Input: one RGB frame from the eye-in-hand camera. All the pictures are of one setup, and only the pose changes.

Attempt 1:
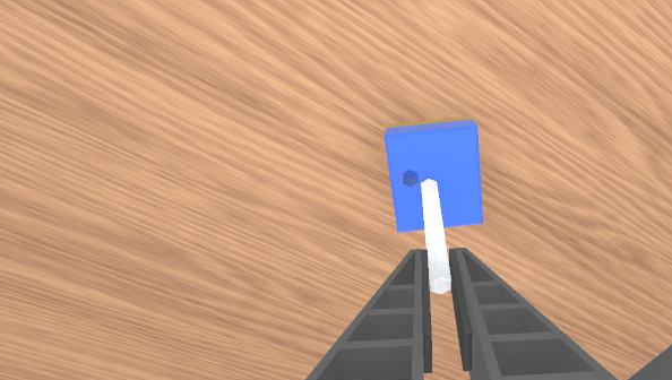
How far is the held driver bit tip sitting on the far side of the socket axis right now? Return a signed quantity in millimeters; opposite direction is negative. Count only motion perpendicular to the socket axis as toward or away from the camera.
2.5
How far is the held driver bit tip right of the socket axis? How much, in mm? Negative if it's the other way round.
8.0
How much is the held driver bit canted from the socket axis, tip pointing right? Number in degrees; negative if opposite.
-2

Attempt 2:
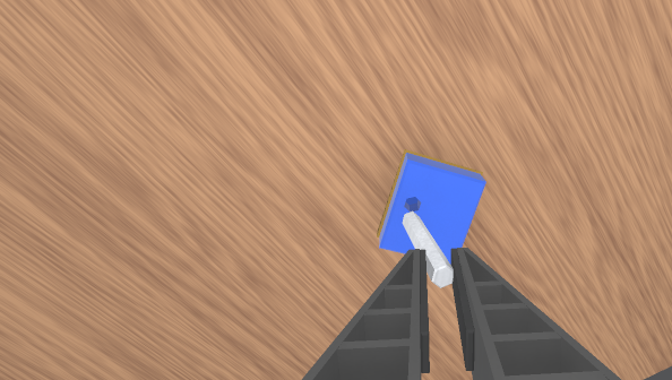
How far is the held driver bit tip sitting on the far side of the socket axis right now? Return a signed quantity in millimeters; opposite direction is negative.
2.2
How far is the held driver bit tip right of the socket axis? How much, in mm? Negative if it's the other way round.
-1.9
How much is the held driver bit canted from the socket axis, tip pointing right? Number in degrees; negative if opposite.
-9

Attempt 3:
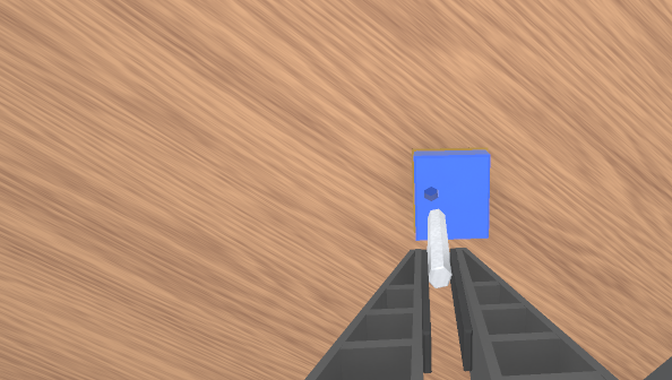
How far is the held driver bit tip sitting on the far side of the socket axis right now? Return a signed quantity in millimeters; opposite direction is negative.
2.1
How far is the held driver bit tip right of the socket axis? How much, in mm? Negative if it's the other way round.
1.0
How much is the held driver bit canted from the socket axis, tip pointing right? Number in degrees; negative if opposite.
2

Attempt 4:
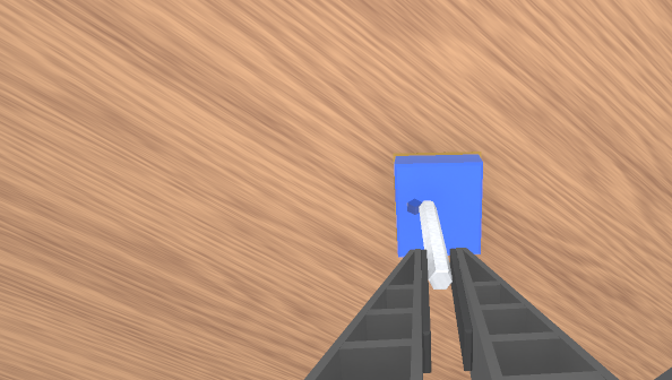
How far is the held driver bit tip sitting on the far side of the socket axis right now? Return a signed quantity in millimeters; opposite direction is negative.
-1.2
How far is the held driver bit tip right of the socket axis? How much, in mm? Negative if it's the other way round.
5.5
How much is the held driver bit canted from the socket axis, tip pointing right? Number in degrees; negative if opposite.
-3

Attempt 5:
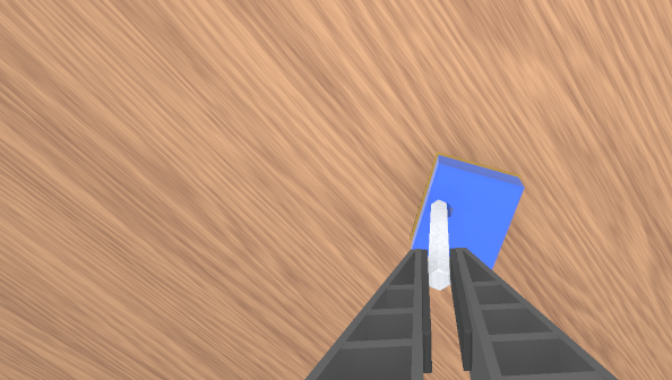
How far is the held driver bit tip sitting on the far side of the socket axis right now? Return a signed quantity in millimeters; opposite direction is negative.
-1.7
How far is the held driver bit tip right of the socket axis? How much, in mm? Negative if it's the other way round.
-2.3
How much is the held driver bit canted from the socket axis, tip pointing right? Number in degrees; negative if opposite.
0

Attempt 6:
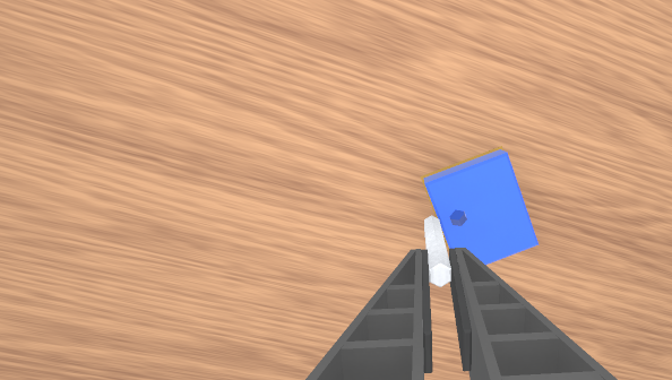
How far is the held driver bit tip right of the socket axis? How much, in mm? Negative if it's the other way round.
-12.0
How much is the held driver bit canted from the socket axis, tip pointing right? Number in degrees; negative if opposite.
0
